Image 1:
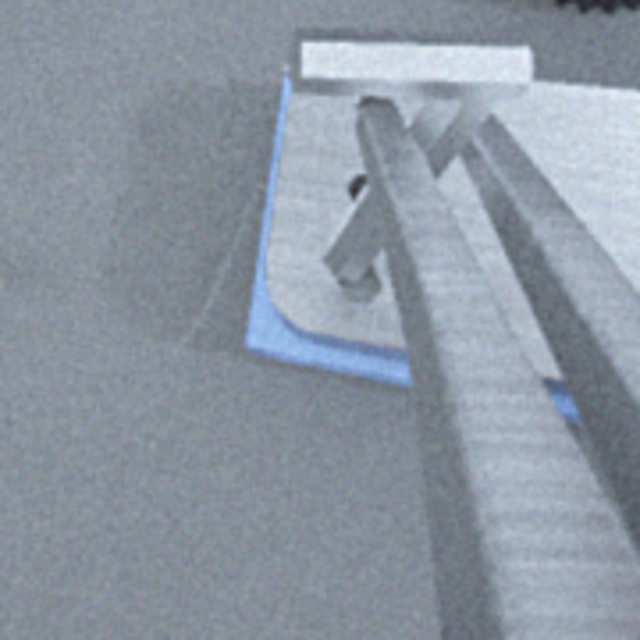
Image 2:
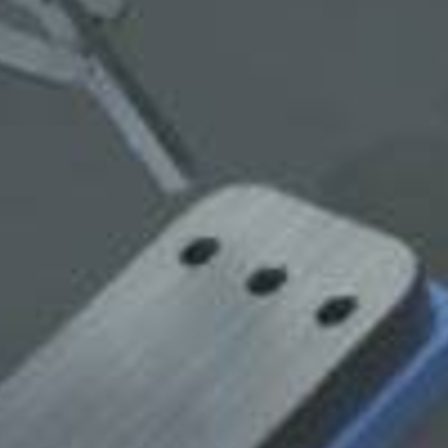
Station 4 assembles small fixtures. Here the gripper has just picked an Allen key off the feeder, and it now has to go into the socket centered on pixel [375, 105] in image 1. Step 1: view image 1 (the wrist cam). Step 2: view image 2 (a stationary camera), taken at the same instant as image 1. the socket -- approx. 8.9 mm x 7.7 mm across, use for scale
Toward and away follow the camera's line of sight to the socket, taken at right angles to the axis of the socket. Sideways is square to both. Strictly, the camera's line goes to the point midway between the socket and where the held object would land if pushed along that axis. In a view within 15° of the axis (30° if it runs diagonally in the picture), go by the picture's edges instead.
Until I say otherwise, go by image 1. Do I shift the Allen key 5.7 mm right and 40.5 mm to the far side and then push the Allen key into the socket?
No. Swing the Allen key's top 15° left and 8° to the near side, pivoting on its lower end. Roll it 13° clockwise, as seen from its top. Then make that move, and guide it straight in.
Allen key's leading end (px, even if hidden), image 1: (343, 261)
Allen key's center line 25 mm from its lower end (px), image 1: (382, 207)
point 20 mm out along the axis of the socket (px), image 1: (377, 65)
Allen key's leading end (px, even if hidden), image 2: (180, 176)
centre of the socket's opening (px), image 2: (336, 309)
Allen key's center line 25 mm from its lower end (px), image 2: (131, 108)
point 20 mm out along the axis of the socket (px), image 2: (305, 231)
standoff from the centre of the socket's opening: 16.8 mm
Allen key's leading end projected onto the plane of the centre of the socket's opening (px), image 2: (206, 239)
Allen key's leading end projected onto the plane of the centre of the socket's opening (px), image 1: (344, 283)
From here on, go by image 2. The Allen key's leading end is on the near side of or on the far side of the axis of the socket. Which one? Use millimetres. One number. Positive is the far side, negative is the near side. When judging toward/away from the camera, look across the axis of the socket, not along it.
36.9
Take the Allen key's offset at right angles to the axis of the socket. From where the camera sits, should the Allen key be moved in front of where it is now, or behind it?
in front
